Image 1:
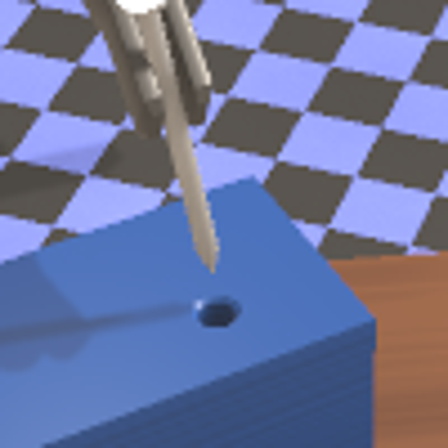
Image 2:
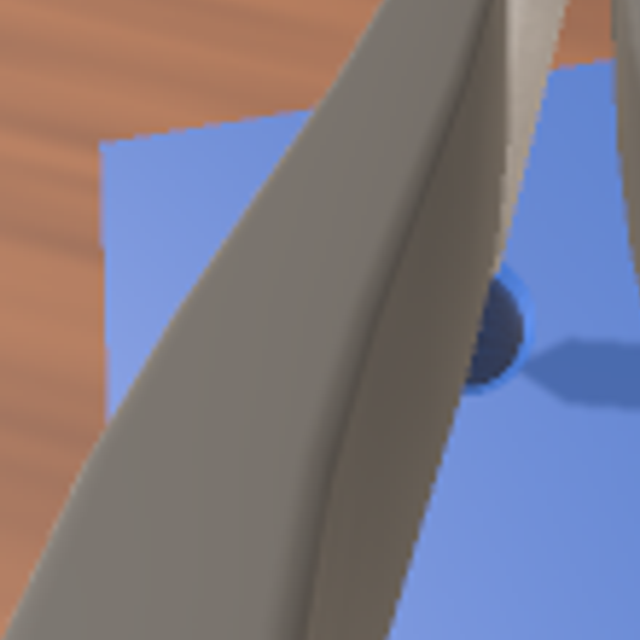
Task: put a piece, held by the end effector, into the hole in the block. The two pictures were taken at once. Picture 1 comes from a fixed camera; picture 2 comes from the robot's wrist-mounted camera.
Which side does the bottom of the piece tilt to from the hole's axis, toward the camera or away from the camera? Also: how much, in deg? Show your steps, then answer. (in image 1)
Bottom at (212, 271)
50 mm back along its center line: (159, 59)
If it were straight, that would be at (206, 23)
The difference has a component of 29.1 px toward the camera
At about 3.87 px/mm, that's 29.1 / 3.87 = 7.5 mm
Its upper end leans asin(7.5 / 50) = 9° that way, so its bottom points away from the camera
Answer: Away, 9°
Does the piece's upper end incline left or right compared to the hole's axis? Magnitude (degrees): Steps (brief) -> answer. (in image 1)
Bottom at (212, 271)
50 mm back along its center line: (159, 59)
If it were straight, that would be at (206, 23)
The difference has a component of 47.3 px left
At about 6.63 px/mm, that's 47.3 / 6.63 = 7.1 mm
Its upper end leans asin(7.1 / 50) = 8° that way, so its bottom points right
Answer: Left, 8°
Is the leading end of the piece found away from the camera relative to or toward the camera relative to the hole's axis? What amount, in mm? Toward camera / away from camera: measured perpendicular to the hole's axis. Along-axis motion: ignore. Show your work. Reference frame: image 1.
Image 1: bottom at (212, 271), hole at (216, 311)
Image 2: bottom at (460, 299), hole at (469, 323)
Let g be the gap along the axis, d the offset away from image 1's camera, and s the offset to the right in image 1
s ≈ -0.4 mm
In image 1 it looks 6.5 mm out along the axis: 0.75 g + 0.66 d = 6.5
In image 2 it looks 1.3 mm out along the axis: 0.34 g - 0.82 d + 0.46 s = 1.3
Solving: g = 7.5 mm, d = 1.3 mm
Answer: Away, 1.3 mm
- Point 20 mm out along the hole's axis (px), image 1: (214, 217)
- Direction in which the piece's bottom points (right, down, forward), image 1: [0.08, 0.71, 0.70]
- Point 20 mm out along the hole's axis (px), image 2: (444, 187)
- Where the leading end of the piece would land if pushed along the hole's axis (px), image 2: (469, 347)
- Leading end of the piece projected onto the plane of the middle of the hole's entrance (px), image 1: (213, 306)
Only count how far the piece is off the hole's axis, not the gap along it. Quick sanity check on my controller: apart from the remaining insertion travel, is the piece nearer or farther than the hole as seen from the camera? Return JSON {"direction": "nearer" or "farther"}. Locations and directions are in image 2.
{"direction": "nearer"}
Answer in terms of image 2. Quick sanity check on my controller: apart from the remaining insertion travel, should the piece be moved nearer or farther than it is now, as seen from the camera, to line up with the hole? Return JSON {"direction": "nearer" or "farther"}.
{"direction": "farther"}
